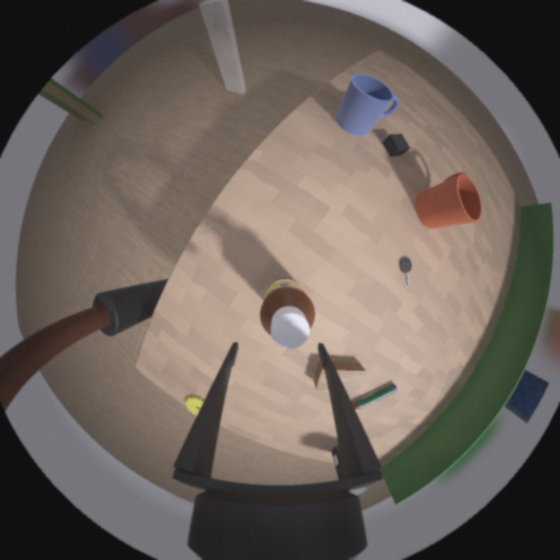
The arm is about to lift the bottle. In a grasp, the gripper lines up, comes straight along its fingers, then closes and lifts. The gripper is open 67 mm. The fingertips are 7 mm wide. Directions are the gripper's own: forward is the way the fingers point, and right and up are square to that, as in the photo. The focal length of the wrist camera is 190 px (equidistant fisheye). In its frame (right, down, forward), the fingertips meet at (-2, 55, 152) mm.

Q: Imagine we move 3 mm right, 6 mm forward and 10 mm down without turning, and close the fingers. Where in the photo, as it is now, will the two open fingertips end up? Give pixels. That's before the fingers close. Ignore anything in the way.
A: (244, 349) and (318, 349)

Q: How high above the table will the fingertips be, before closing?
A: 111 mm

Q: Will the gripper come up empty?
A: Yes.
